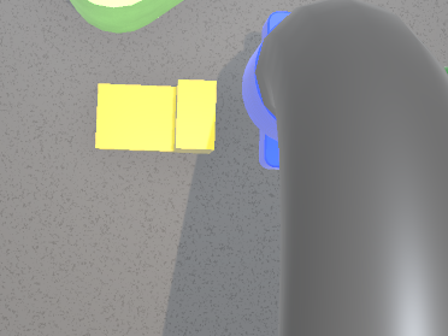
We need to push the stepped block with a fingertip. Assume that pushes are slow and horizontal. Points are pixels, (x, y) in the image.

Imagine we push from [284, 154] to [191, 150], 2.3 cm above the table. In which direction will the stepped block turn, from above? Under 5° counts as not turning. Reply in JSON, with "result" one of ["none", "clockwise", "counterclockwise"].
{"result": "clockwise"}
